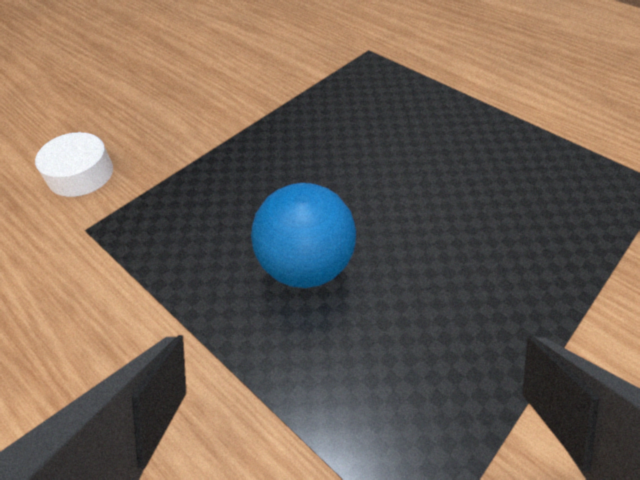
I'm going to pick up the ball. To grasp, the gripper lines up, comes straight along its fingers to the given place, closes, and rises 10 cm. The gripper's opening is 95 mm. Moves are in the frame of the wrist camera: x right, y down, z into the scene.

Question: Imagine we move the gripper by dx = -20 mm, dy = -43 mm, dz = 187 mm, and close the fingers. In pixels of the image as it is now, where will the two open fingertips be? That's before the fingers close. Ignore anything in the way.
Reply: (233, 228) and (375, 228)

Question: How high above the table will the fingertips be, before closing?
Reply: 20 mm

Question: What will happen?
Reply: It's held firmly, and lifts cleanly.
